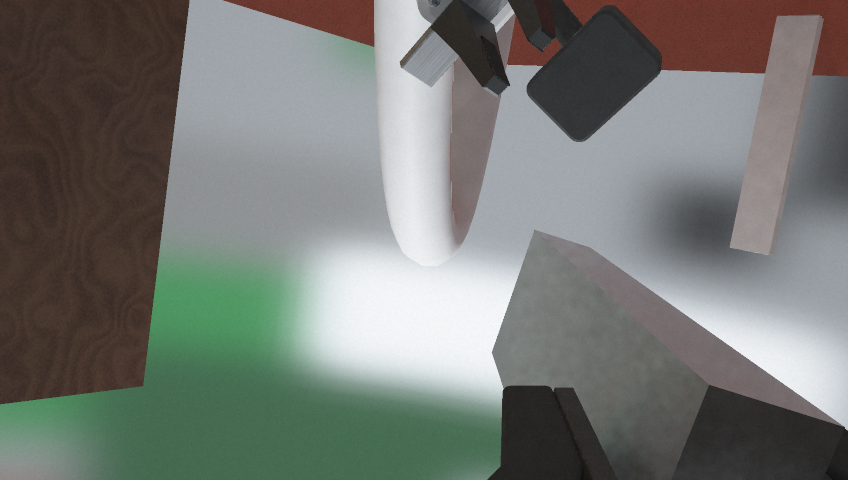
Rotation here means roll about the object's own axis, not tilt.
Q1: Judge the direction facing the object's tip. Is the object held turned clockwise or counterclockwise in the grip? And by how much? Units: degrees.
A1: Counterclockwise, 18°

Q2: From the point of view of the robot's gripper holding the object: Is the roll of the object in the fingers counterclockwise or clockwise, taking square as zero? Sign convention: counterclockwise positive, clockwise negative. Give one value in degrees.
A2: -18

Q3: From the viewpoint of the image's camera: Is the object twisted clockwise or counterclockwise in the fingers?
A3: Clockwise
